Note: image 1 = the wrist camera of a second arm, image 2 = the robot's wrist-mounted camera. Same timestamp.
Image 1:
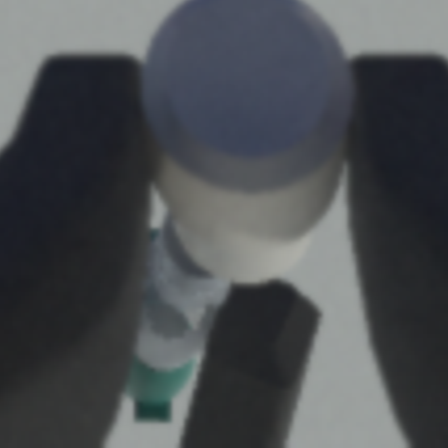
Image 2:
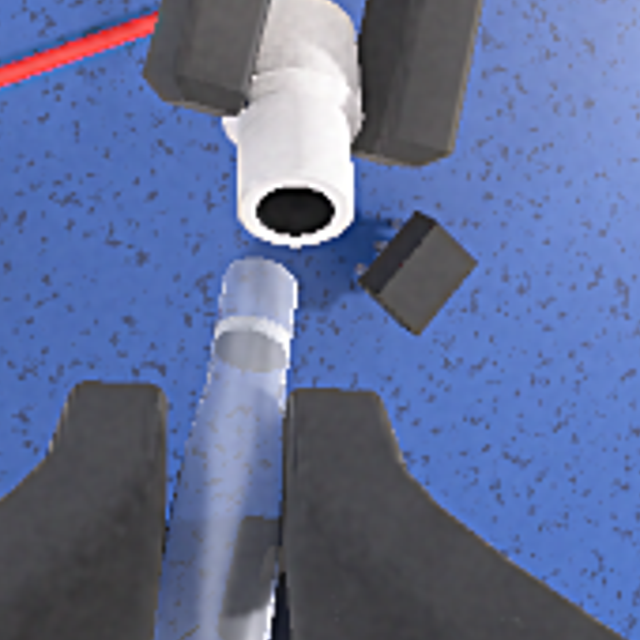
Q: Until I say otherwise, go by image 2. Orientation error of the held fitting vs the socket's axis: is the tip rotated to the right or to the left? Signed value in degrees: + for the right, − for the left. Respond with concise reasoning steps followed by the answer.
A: Tip at (261, 278)
30 mm back along its center line: (208, 634)
If it were straight, that would be at (264, 632)
The difference has a component of 56.8 px to the left
At about 13.83 px/mm, that's 56.8 / 13.83 = 4.1 mm
Its rear end leans asin(4.1 / 30) = 8° that way, so its tip points to the right
Answer: 8
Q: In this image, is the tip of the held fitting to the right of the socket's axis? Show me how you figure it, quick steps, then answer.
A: Tip at (261, 278), socket at (295, 211)
Gap along the axis ≈ 8.0 mm
Pushed straight in, it lands at (260, 205)
Its miss has a component of 34.8 px to the left
Scale that way ≈ 10.77 px/mm
Offset = 34.8 / 10.77 = 3.2 mm
Answer: no
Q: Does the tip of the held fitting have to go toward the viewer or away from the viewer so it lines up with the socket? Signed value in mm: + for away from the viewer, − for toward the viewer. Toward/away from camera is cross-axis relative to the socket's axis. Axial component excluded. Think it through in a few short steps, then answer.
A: Image 2: tip at (261, 278), socket at (295, 211)
Image 1: tip at (201, 234), socket at (243, 206)
Let g be the gap along the axis, d the offset away from image 2's camera, and s the offset to the right in image 2
s ≈ -3.2 mm
In image 2 it looks 5.7 mm out along the axis: 0.78 g + 0.62 d + 0.01 s = 5.7
In image 1 it looks 2.2 mm out along the axis: 0.33 g - 0.88 d + 0.35 s = 2.2
Solving: g = 8.0 mm, d = -0.8 mm
Answer: 0.8
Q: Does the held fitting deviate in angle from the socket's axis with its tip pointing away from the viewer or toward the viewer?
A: toward
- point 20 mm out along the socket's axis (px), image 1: (241, 292)
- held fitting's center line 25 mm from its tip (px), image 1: (175, 300)
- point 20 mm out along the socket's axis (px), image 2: (302, 409)
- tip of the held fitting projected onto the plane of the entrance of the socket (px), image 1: (200, 197)
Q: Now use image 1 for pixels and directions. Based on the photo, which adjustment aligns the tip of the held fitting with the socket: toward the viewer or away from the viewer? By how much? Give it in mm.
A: 0.6 mm toward
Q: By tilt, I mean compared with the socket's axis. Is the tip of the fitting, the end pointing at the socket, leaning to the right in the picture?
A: Yes
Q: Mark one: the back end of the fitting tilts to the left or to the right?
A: left
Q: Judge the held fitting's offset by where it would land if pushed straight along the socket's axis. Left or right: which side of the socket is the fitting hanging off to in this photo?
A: left
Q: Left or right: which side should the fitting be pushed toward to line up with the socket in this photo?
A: right
